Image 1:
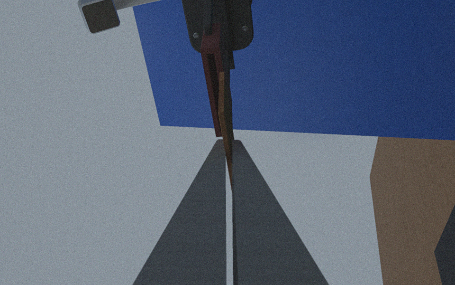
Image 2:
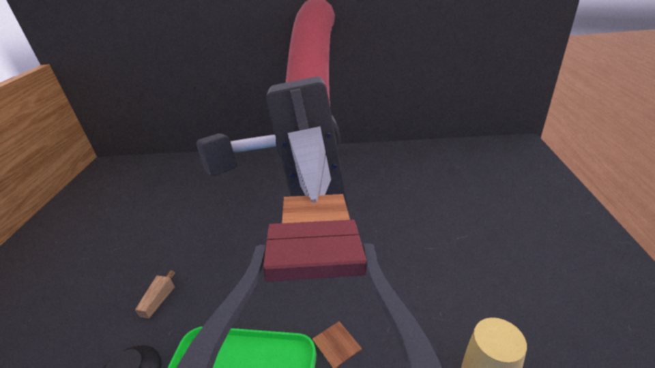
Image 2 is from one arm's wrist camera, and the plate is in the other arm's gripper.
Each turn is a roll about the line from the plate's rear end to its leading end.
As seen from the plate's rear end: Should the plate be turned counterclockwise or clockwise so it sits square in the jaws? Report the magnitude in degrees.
9.9 degrees clockwise
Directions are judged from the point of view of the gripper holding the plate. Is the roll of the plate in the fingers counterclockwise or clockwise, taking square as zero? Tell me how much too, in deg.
9.9 degrees counterclockwise
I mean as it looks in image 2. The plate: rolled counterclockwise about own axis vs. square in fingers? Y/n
No
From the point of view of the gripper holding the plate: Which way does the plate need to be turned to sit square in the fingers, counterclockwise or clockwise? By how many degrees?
9.9 degrees clockwise
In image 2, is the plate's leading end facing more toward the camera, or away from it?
Toward
